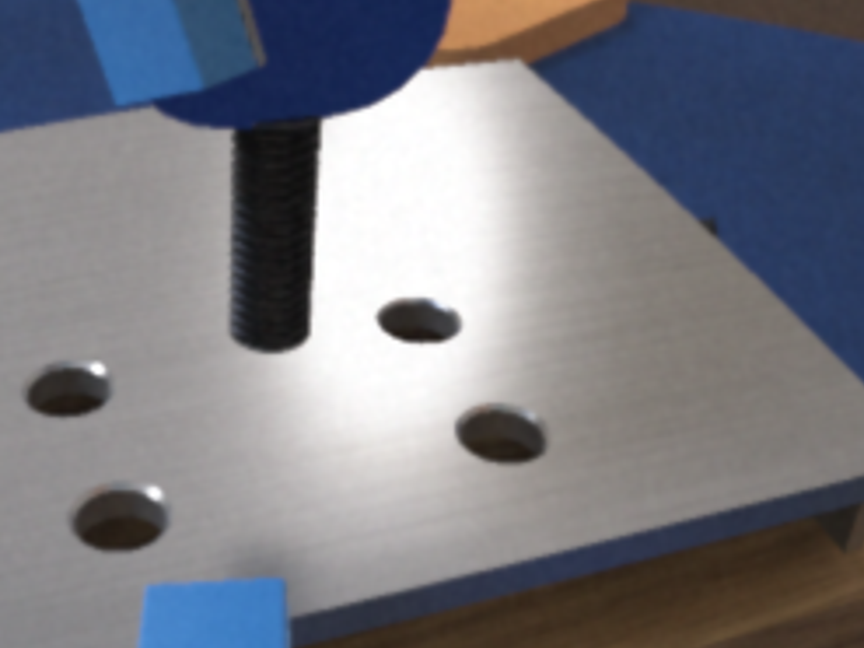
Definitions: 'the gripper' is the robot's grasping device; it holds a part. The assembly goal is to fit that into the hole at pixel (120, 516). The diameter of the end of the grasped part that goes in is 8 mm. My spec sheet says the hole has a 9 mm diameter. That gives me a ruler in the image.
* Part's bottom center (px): (269, 332)
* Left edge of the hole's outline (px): (73, 517)
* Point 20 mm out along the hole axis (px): (107, 344)
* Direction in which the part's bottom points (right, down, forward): [-0.01, 0.74, 0.67]
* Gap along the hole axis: 15.2 mm
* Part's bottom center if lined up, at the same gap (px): (110, 388)
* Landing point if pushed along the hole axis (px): (268, 457)
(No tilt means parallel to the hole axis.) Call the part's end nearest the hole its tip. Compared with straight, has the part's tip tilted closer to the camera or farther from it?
Closer to the camera.
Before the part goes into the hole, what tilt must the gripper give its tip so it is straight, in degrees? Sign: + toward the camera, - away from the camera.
-2°
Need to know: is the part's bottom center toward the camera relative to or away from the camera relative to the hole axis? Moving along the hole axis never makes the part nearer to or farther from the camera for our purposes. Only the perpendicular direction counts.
Away
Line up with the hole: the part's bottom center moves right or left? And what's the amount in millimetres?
Left, 14.6 mm
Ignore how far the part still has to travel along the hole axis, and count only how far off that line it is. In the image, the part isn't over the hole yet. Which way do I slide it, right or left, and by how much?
Left, 14.6 mm
